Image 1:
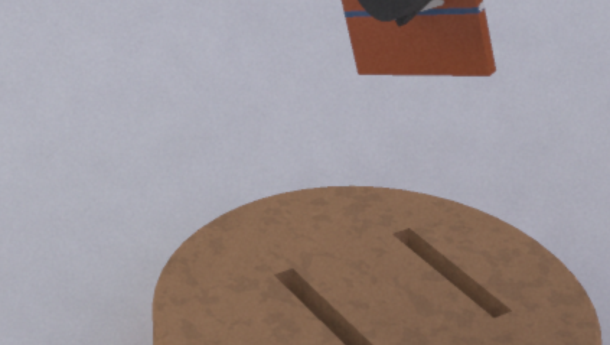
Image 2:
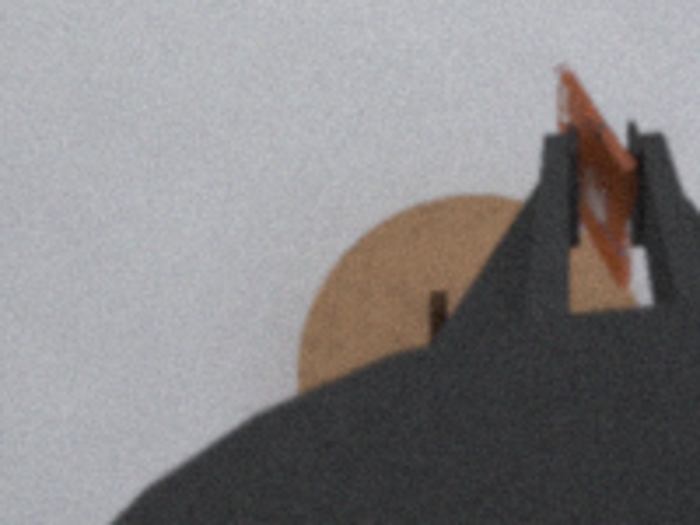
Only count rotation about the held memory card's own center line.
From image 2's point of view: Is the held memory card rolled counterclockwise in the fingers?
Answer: Yes
